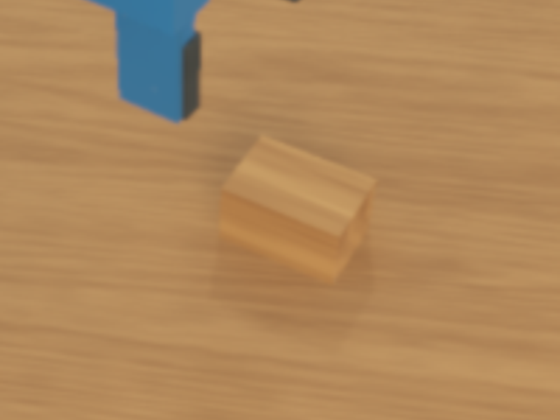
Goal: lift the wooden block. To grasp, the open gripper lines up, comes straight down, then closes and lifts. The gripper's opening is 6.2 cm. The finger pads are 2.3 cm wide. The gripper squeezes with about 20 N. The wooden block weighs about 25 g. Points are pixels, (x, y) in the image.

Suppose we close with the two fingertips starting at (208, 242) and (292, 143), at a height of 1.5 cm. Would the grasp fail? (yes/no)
no
